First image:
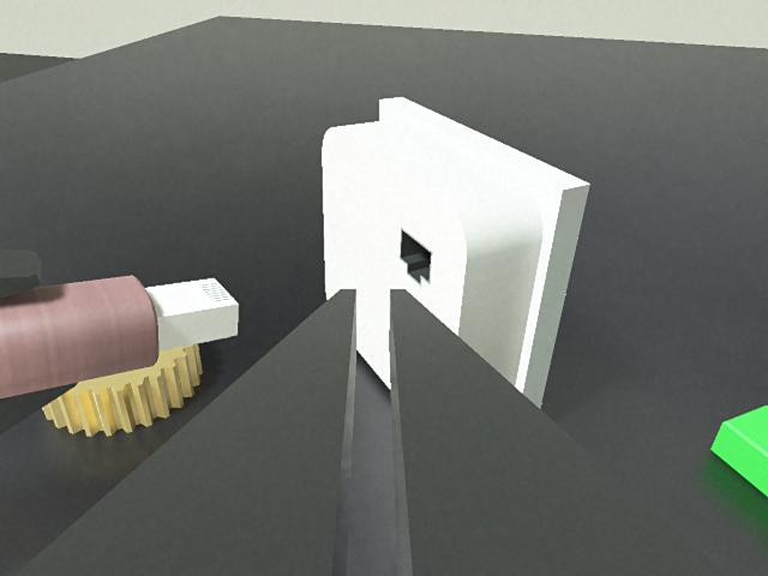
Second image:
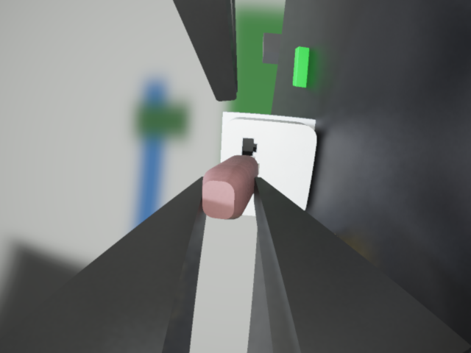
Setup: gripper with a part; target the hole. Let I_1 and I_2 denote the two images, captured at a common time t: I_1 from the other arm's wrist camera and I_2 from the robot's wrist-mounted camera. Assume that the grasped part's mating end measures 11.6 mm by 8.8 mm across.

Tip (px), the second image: [248, 167]
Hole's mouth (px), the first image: [415, 255]
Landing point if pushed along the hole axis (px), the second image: [249, 148]
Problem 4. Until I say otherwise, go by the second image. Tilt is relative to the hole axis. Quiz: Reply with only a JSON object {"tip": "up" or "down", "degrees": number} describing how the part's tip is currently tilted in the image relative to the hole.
{"tip": "down", "degrees": 6}
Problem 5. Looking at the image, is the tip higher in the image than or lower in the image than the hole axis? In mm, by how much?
1 mm lower
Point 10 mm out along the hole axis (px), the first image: [375, 265]
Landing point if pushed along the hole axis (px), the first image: [413, 259]
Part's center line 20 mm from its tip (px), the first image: [115, 324]
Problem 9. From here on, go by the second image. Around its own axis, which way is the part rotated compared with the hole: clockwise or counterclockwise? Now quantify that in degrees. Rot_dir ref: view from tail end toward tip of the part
3° counterclockwise
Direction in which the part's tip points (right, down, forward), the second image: [0.22, -0.22, 0.95]
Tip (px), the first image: [226, 305]
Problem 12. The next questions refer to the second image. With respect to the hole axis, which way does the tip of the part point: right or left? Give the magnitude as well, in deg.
8° right
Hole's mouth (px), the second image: [247, 147]
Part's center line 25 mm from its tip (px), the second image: [237, 179]
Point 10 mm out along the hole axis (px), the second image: [247, 150]
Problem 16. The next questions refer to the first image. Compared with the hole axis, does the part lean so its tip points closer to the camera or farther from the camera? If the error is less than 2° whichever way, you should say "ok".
Farther
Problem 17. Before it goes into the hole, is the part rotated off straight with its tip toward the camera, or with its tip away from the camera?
It's rotated with its tip away from the camera.
